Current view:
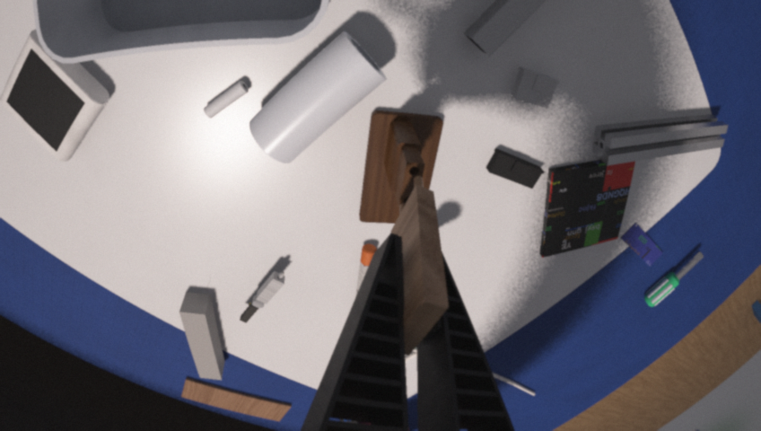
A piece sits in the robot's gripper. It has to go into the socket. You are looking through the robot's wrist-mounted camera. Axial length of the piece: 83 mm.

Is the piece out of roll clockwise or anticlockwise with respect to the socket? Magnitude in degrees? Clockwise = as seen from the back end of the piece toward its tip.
16° clockwise

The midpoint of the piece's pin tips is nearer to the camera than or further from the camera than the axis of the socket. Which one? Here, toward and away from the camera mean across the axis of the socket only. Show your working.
Tip at (410,193), socket at (411,186)
Gap along the axis ≈ 0.7 mm
Pushed straight in, it lands at (410,192)
Its miss has a component of 5.2 px further from the camera
Scale that way ≈ 1.75 px/mm
Offset = 5.2 / 1.75 = 3.0 mm
Answer: further

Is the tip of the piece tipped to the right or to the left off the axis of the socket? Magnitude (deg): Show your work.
Tip at (410,193)
50 mm back along its center line: (413,261)
If it were straight, that would be at (431,263)
The difference has a component of 17.1 px to the left
At about 2.64 px/mm, that's 17.1 / 2.64 = 6.5 mm
Its back end leans asin(6.5 / 50) = 7° that way, so its tip points to the right
Answer: 7° right

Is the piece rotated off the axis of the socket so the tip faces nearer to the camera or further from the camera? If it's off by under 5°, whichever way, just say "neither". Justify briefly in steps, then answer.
If it were straight, the piece would be seen about 34° from end-on
It's seen about 31° from end-on
Its back end leans 34 - 31 = 3° nearer to the camera, so its tip points further from the camera
Answer: neither

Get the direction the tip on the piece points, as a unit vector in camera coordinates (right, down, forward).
[0.04, -0.57, 0.82]

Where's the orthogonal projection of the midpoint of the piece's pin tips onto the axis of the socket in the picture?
(411,187)
